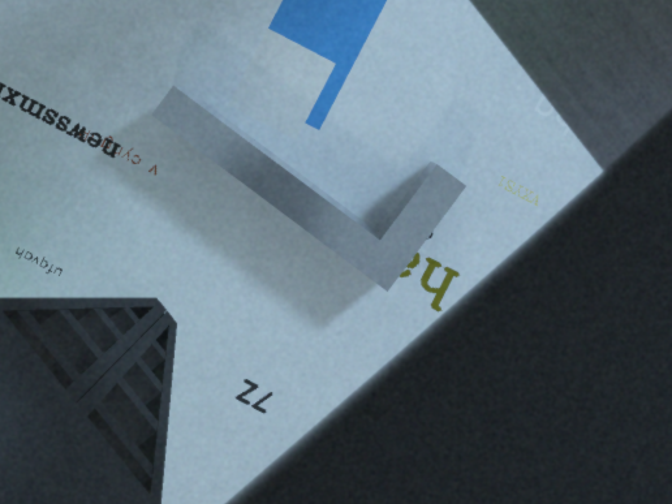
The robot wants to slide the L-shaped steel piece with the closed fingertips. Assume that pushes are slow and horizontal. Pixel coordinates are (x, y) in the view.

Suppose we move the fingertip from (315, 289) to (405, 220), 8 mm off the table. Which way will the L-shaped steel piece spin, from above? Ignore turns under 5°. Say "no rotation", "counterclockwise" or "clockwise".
counterclockwise
